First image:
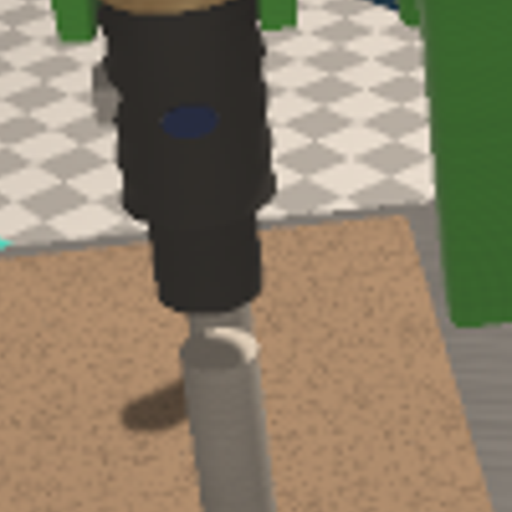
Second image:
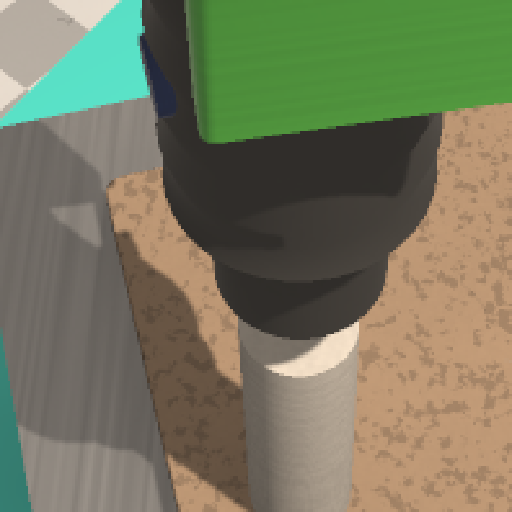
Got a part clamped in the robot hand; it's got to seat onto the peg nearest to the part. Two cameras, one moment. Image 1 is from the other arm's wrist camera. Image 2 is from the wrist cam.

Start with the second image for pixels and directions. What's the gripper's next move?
It's lined up and straight, so guide it straight on.
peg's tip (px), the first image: (218, 349)
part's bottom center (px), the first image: (210, 288)
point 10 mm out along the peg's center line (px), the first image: (211, 294)
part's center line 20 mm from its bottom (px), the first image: (196, 172)
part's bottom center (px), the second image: (300, 263)
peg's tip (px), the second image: (298, 321)
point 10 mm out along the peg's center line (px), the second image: (298, 271)
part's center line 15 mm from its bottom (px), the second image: (299, 176)
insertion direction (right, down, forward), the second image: [0.03, 0.61, 0.79]
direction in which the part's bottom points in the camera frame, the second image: [0.03, 0.61, 0.79]
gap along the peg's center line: 11 mm
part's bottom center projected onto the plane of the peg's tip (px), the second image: (300, 320)
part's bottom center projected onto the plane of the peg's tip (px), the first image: (217, 348)
